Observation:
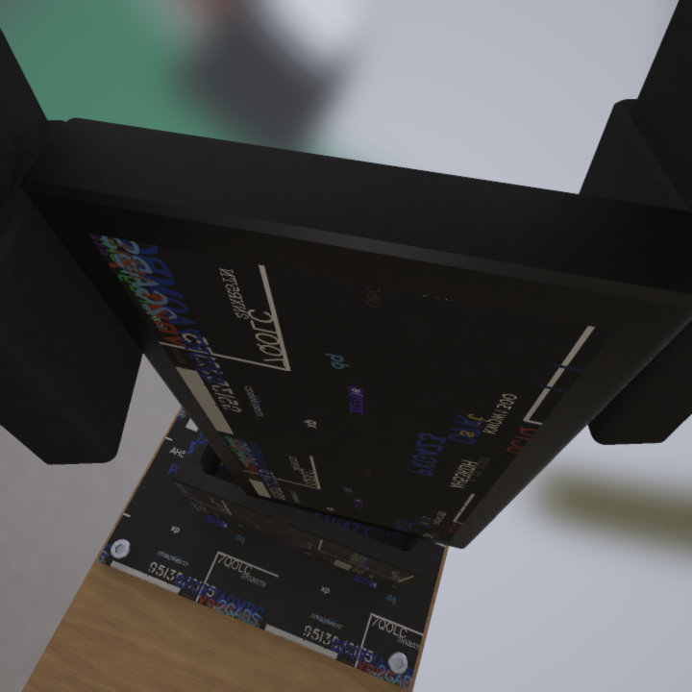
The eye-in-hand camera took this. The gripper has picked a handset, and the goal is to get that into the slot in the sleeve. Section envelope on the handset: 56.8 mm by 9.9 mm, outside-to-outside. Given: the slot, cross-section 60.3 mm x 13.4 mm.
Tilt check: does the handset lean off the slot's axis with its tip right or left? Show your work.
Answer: Tip at [356, 502]
50 mm back along its center line: [353, 430]
If it were straight, that would be at [386, 443]
The difference has a component of 32.3 px left
At about 5.86 px/mm, that's 32.3 / 5.86 = 5.5 mm
Its back end leans asin(5.5 / 50) = 6° that way, so its tip points right
So: right
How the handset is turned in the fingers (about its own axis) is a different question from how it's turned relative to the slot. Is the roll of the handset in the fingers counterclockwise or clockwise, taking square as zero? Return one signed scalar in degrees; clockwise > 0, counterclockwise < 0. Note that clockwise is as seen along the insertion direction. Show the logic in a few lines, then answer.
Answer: Across its tip, its midline runs from [252, 477] to [465, 529]
Square in the fingers, that would run from [247, 506] to [465, 498]
So it's rolled about 16° clockwise
So: +16
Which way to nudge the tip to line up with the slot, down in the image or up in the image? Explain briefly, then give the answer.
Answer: Tip at [356, 502], slot at [312, 486]
Gap along the axis ≈ 3.8 mm
Pushed straight in, it lands at [354, 505]
Its miss has a component of 18.4 px down in the image
Scale that way ≈ 3.9 px/mm
Offset = 18.4 / 3.9 = 4.7 mm
So: up
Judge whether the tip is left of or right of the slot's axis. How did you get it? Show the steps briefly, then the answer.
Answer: Tip at [356, 502], slot at [312, 486]
Gap along the axis ≈ 3.8 mm
Pushed straight in, it lands at [354, 505]
Its miss has a component of 43.0 px right
Scale that way ≈ 3.83 px/mm
Offset = 43.0 / 3.83 = 11.2 mm
So: right
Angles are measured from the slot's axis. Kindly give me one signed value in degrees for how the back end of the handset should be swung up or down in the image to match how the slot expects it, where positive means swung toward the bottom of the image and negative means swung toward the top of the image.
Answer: +3°
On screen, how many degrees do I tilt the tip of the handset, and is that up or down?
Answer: 3°, up
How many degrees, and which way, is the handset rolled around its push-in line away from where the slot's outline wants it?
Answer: 6° counterclockwise.
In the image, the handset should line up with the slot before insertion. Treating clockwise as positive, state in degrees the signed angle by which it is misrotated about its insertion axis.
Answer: -6°
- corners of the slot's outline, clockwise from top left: [218, 423], [428, 503], [414, 554], [195, 469]
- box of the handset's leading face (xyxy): [247, 462, 468, 547]
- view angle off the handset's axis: 14°
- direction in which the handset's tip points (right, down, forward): [0.02, 0.50, 0.86]
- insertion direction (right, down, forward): [-0.09, 0.46, 0.88]
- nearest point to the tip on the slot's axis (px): [312, 483]
